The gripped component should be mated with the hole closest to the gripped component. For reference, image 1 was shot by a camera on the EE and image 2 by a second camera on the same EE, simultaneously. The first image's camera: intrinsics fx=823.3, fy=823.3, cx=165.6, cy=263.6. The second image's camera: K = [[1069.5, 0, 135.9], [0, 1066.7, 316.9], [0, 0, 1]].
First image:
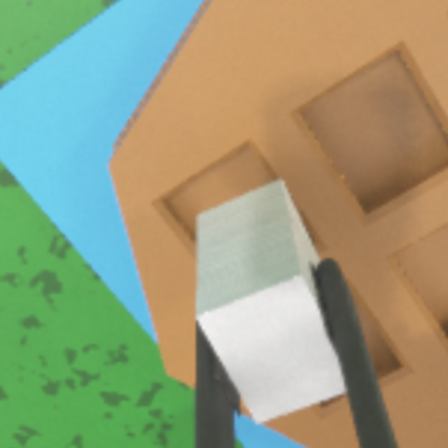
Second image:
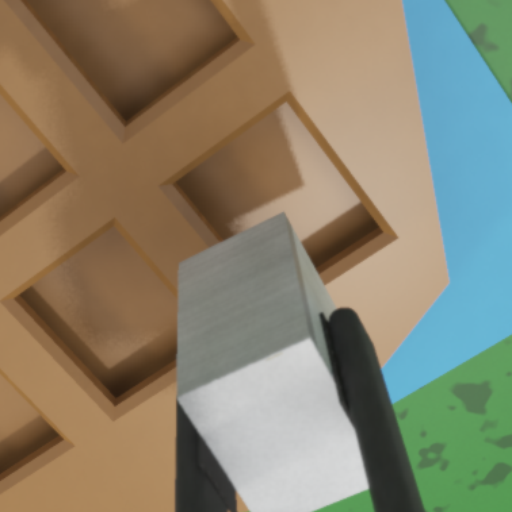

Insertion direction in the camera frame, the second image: [0.05, -0.47, 0.88]
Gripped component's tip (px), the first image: (263, 244)
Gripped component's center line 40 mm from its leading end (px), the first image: (275, 336)
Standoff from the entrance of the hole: 24.5 mm
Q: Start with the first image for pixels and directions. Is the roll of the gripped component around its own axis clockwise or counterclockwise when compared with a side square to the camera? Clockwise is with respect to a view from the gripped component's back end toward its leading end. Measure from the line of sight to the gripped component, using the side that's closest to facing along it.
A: Counterclockwise
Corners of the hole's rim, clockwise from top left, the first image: (160, 204), (248, 148), (318, 246), (232, 296)
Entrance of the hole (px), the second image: (279, 212)
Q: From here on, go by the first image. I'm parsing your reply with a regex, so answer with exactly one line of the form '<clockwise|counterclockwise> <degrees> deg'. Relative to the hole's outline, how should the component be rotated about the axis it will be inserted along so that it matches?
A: counterclockwise 9 deg
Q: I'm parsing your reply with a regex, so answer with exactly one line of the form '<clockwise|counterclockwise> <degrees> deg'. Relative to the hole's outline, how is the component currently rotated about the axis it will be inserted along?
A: clockwise 9 deg
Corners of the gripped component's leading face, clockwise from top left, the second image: (178, 262), (283, 210), (349, 332), (248, 377)
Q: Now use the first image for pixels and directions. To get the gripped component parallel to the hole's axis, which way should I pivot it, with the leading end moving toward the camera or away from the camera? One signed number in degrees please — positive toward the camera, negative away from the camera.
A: 0
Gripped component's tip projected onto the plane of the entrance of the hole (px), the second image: (258, 243)
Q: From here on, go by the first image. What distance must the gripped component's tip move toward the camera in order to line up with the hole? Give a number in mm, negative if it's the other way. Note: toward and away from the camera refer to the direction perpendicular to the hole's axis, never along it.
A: -6.1
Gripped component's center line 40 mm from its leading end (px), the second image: (282, 417)
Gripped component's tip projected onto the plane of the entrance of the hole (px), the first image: (257, 203)
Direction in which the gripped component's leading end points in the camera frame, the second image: [0.04, -0.48, 0.88]
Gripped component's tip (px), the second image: (265, 297)
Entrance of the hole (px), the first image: (240, 225)
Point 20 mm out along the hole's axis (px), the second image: (286, 253)
